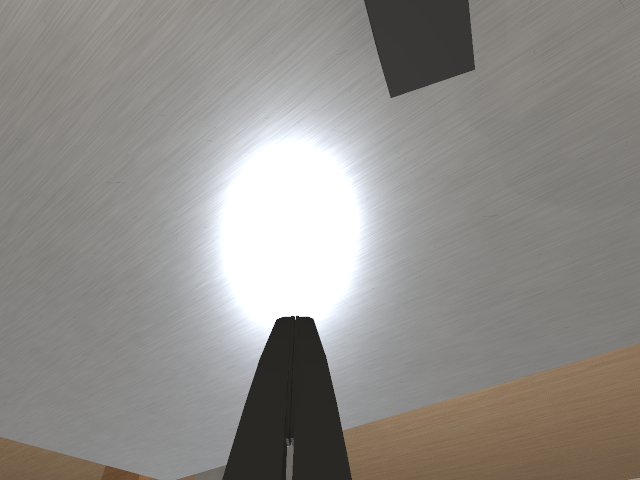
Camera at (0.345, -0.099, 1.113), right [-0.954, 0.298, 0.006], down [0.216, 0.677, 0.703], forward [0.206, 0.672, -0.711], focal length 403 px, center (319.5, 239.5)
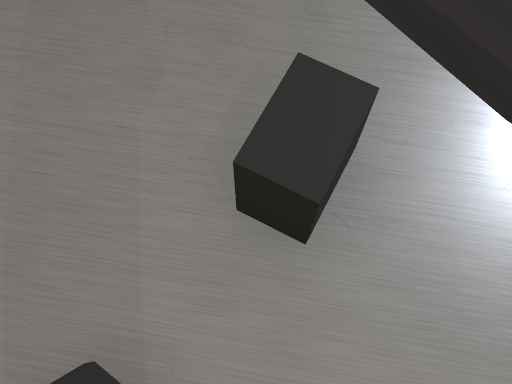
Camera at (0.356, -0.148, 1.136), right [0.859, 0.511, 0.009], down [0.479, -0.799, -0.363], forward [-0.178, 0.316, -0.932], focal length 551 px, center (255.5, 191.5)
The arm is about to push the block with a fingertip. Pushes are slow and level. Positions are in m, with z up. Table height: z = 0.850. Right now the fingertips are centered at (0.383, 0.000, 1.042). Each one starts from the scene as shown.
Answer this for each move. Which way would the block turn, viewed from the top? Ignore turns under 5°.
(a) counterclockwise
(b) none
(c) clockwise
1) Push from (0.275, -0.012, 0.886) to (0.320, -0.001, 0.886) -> c
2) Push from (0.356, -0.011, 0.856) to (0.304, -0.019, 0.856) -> a
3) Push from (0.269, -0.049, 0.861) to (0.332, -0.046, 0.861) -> a
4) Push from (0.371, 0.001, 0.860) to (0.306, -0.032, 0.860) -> a
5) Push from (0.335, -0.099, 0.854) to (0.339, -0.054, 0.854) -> a
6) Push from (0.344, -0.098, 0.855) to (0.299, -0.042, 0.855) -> c
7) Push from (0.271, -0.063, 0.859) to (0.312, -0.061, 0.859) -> a
